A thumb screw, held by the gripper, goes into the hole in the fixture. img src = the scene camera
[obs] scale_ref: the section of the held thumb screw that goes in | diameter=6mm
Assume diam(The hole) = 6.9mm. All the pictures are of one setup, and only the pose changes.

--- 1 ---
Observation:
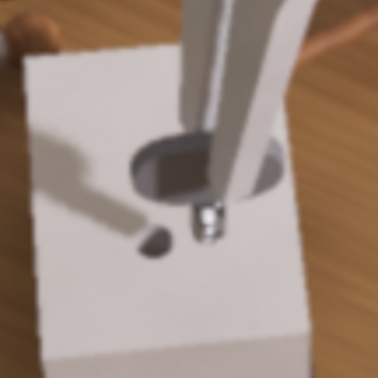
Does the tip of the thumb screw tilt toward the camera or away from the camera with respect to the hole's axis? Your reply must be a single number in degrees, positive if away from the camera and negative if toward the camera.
-1
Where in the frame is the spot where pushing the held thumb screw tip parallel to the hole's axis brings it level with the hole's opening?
[210, 260]

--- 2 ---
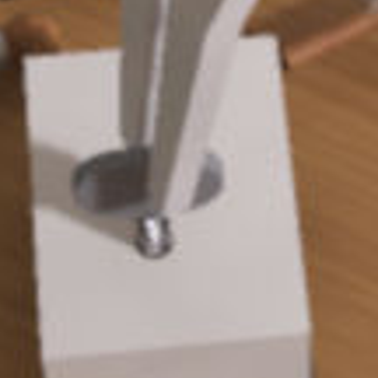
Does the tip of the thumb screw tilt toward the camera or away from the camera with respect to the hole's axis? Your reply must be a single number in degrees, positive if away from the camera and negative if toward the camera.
0
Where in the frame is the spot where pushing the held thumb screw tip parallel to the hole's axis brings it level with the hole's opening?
[154, 241]

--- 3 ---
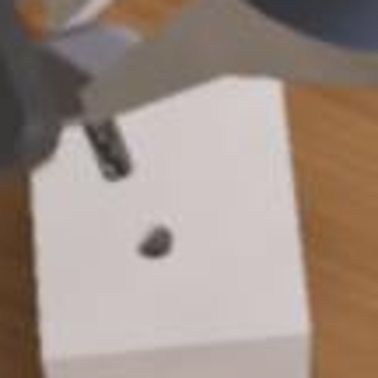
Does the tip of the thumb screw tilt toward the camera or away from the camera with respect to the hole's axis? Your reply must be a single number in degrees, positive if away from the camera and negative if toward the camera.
-25
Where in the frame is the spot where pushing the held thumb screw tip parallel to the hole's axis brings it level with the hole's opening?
[123, 204]

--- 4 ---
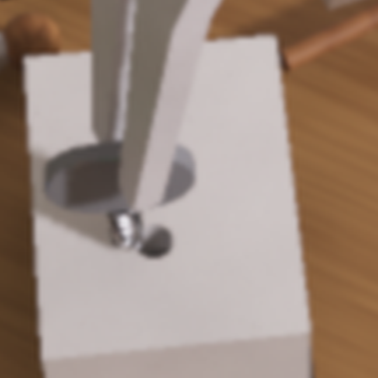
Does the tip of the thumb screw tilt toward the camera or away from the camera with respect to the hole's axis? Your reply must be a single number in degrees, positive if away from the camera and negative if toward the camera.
0
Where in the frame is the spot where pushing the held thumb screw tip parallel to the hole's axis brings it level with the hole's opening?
[127, 240]

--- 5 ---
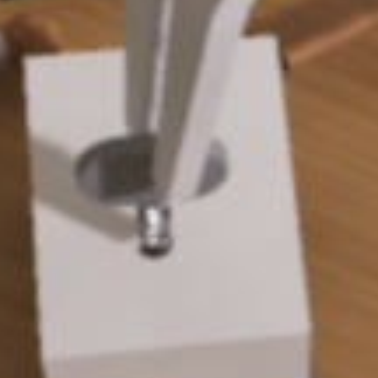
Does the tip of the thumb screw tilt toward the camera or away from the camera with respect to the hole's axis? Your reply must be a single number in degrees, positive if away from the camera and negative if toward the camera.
0
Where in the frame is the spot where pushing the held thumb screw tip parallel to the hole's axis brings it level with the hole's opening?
[154, 242]
